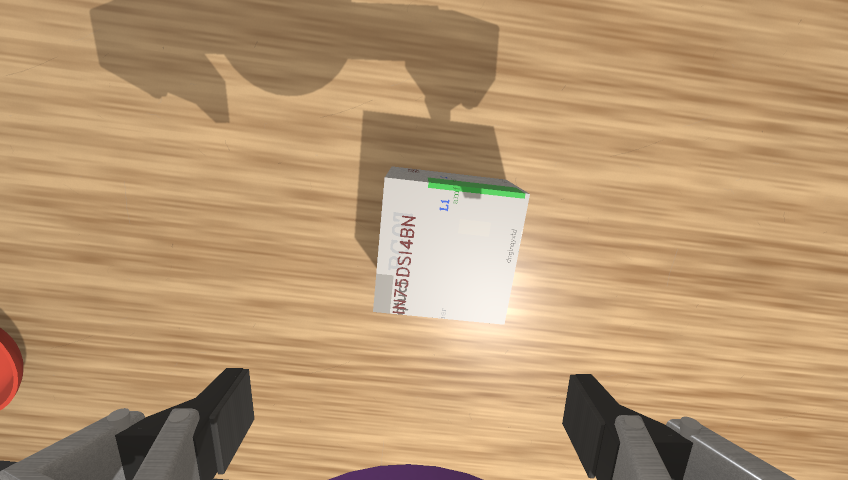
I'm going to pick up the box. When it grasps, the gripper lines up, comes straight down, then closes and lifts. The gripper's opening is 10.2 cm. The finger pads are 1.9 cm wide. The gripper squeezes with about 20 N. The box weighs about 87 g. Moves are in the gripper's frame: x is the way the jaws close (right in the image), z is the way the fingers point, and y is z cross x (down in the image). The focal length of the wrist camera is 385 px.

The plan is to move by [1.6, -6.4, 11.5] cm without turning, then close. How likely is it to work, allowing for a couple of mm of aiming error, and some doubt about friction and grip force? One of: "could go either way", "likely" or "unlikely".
unlikely
